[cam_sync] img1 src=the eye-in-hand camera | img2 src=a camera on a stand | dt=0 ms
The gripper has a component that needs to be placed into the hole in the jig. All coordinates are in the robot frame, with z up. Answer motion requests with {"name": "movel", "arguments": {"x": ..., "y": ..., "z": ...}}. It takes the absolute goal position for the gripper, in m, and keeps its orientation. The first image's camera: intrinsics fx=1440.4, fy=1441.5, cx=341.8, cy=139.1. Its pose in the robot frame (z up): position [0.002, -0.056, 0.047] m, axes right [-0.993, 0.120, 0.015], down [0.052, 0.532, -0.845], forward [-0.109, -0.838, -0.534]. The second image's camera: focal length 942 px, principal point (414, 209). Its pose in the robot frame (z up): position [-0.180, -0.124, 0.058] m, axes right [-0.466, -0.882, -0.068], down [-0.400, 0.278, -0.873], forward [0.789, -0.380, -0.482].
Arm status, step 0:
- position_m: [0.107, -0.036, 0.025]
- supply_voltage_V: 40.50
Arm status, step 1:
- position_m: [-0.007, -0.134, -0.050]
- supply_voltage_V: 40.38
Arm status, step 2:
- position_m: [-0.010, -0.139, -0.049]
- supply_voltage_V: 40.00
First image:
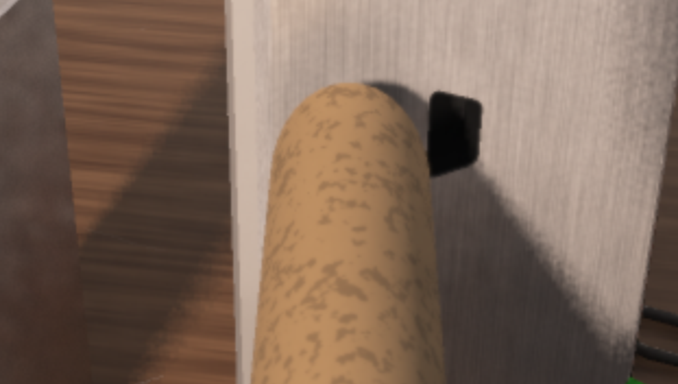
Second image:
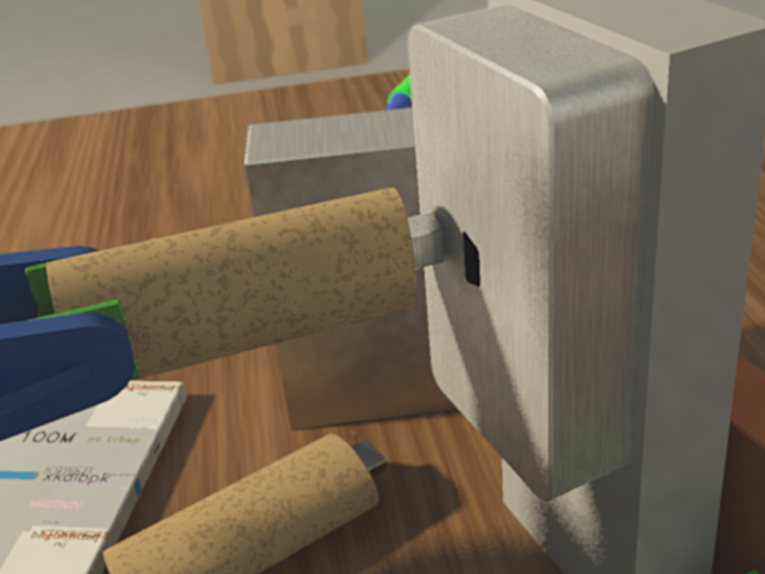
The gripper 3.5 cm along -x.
{"name": "movel", "arguments": {"x": -0.045, "y": -0.139, "z": -0.049}}

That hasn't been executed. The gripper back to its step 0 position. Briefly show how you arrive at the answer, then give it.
Now at [-0.010, -0.139, -0.049]
Move by [0.117, 0.103, 0.074]
x: -0.010 + 0.117 = 0.107
y: -0.139 + 0.103 = -0.036
z: -0.049 + 0.074 = 0.025
Answer: {"name": "movel", "arguments": {"x": 0.107, "y": -0.036, "z": 0.025}}
